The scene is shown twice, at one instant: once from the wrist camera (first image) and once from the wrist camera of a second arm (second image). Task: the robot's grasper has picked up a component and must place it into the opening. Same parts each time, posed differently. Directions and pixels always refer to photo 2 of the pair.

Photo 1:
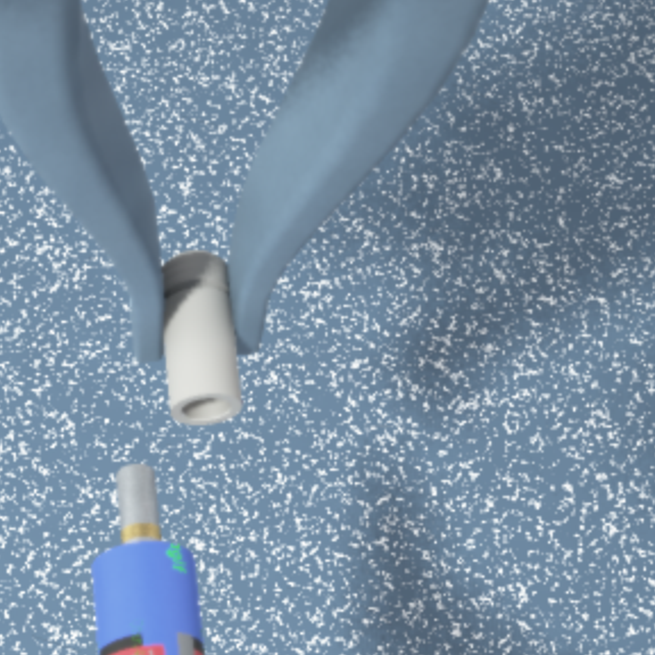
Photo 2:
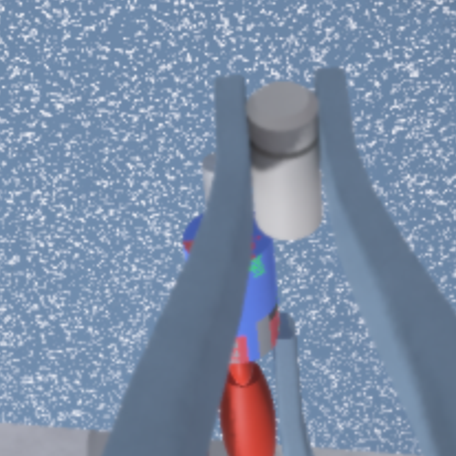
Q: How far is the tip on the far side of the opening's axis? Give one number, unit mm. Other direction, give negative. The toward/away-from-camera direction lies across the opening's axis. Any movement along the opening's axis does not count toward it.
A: 15.6
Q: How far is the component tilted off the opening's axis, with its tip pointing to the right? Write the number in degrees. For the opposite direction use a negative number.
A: 0
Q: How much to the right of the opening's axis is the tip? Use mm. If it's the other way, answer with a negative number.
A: -10.4
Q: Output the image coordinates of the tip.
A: [219, 161]

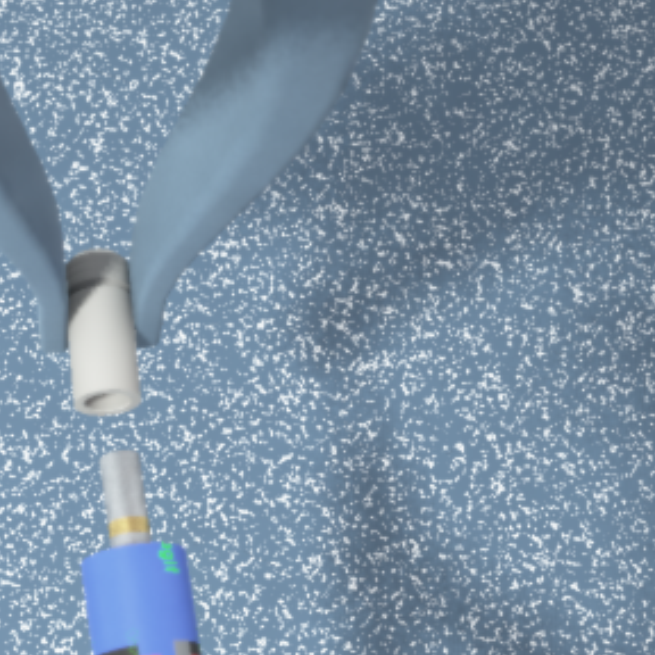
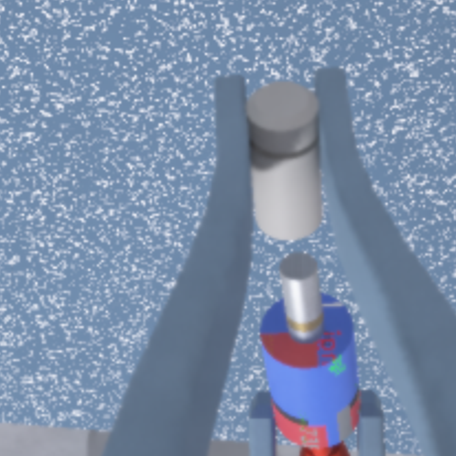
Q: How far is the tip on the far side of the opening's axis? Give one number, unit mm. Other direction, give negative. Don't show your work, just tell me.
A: -2.0
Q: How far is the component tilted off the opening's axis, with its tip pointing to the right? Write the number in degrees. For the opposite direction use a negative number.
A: -3
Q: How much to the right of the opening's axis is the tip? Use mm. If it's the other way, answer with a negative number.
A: 0.9
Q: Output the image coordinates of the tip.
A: [298, 266]

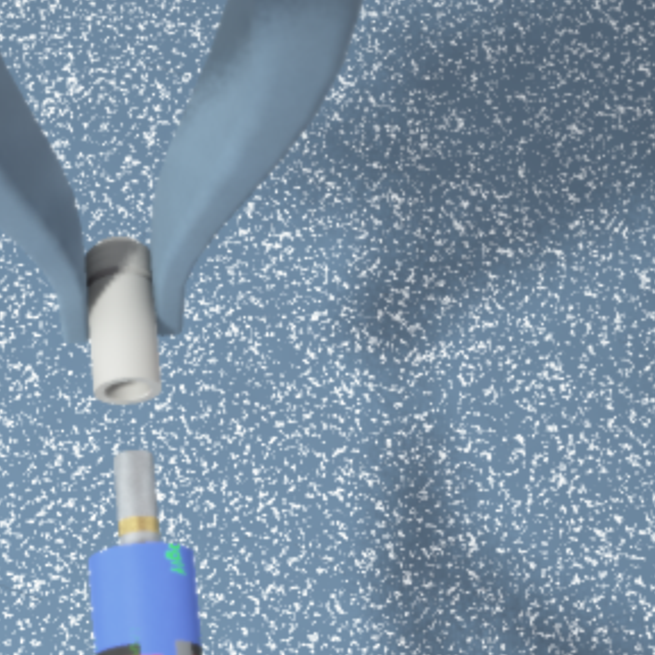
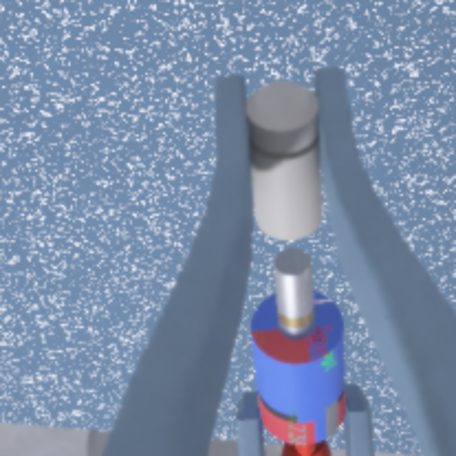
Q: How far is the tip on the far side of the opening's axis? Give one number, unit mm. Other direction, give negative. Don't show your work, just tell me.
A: -0.2
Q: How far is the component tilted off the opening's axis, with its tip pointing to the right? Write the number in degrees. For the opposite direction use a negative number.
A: 0
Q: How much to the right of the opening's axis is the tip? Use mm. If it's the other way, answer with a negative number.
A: 0.1
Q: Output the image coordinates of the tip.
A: [292, 261]

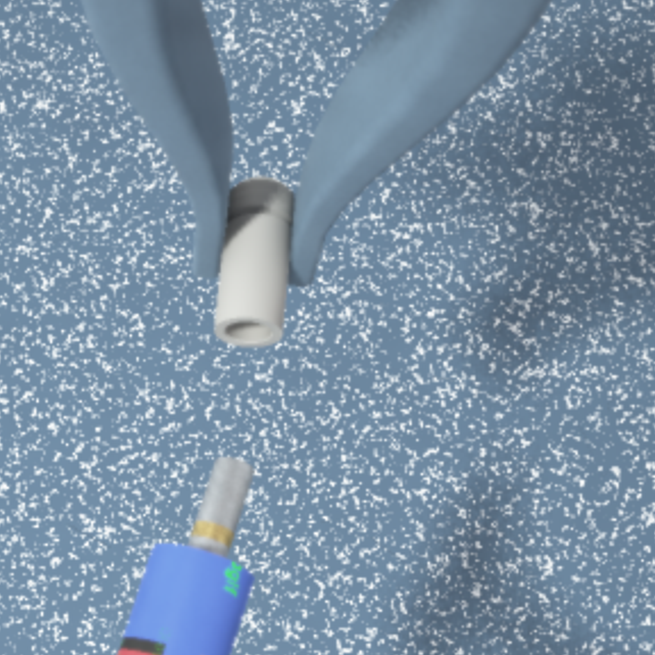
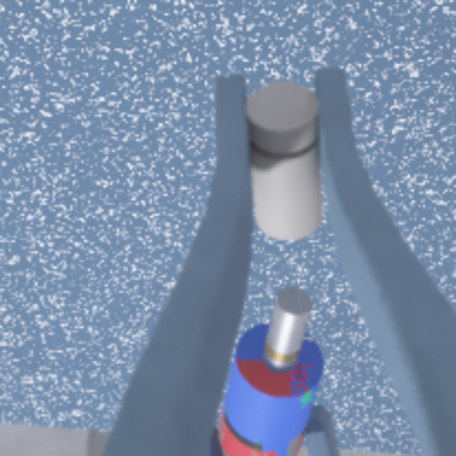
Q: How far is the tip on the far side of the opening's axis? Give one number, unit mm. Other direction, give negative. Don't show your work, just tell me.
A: 0.4
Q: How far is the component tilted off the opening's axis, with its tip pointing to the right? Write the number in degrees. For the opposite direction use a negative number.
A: 12
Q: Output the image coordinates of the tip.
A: [294, 300]
